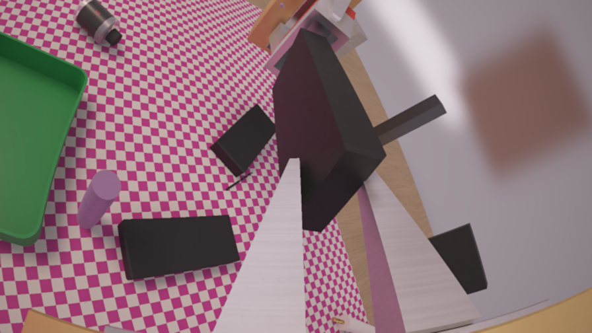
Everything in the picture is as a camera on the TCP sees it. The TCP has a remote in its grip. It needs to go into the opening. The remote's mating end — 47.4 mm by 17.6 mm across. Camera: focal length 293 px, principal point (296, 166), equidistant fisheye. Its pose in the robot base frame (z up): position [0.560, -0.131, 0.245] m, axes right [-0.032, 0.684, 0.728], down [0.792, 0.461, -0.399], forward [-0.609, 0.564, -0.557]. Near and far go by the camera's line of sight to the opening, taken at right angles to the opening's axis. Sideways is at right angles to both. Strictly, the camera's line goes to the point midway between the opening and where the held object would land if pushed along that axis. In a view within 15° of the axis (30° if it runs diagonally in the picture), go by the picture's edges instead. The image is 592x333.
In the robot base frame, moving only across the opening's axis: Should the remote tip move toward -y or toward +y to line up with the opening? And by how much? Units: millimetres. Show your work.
Move to the right ≈ 0.9 mm, along [0.21, 0.89, 0.41]
Move further from the camera ≈ -3.1 mm, along [-0.03, 0.42, -0.91]
y: 0.9 × 0.89 + -3.1 × 0.42 = -0.5 mm
Final answer: -y, 0.5 mm

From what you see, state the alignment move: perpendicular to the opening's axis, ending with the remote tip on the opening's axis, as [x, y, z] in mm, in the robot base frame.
[0.3, -0.6, 3.2]

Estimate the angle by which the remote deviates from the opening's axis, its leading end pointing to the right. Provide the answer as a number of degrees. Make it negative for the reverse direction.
-17

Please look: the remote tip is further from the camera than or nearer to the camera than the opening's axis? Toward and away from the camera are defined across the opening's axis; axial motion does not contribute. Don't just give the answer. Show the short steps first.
Leading end at (297, 62), opening at (304, 52)
Gap along the axis ≈ 10.5 mm
Pushed straight in, it lands at (301, 55)
Its miss has a component of 3.9 px further from the camera
Scale that way ≈ 1.25 px/mm
Offset = 3.9 / 1.25 = 3.1 mm
Final answer: Further

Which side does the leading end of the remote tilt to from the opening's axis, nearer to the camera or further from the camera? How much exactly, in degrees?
Further, 11°

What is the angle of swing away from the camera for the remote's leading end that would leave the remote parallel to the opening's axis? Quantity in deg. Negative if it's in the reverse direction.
-11

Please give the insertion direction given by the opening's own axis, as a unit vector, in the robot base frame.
[-0.98, 0.18, 0.11]

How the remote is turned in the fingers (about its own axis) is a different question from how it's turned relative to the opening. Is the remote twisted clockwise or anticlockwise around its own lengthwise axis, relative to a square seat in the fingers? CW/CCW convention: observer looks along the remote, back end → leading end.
Clockwise

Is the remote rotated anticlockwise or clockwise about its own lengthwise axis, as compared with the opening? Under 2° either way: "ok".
Anticlockwise

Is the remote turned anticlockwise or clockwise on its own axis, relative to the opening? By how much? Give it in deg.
Anticlockwise, 13°

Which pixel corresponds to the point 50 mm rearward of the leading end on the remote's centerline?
(308, 103)

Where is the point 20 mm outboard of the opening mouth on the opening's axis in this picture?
(297, 66)

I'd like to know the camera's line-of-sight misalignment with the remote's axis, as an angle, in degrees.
26°
